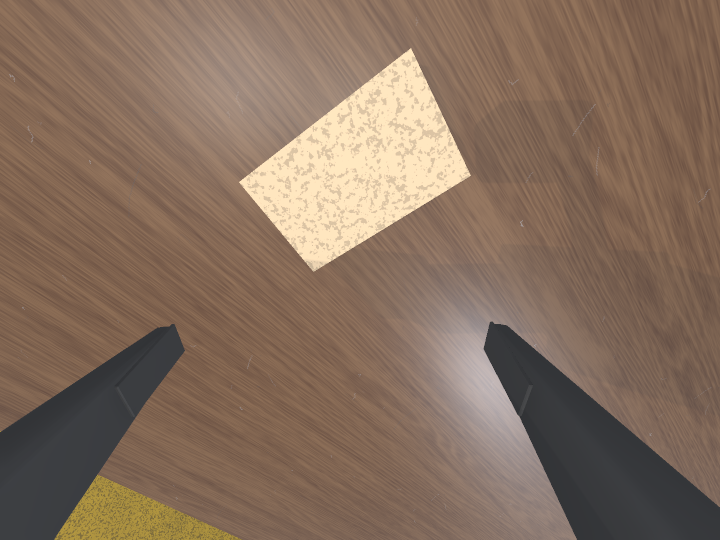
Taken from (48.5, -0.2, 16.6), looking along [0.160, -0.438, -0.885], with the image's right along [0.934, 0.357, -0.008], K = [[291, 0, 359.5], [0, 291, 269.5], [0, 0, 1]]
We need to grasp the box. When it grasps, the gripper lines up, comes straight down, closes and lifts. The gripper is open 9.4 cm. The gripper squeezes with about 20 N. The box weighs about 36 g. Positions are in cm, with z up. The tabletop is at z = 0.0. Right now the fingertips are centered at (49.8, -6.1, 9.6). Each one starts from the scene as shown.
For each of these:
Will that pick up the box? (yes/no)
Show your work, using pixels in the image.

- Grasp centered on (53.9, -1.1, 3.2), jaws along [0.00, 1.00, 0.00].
Open fingertips: (421, 271) and (532, 66)
Their height above the table: 3.2 cm
Way in: clear.
Between the pads: nothing. They close 0.4 cm short of it.
Answer: no

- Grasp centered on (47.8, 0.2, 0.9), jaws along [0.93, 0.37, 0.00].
Open fingertips: (252, 102) and (453, 98)
Their height above the table: 0.9 cm
Way in: clear.
The fingers overlap it by 2.0 cm from their tips.
They meet a corner or a slope.
That's too steep for friction to hold.
Answer: no

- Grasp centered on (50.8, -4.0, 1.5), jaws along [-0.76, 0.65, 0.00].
Open fingertips: (332, 124) and (414, 279)
Their height above the table: 1.5 cm
Way in: a finger hits the box at (318, 129).
Answer: no
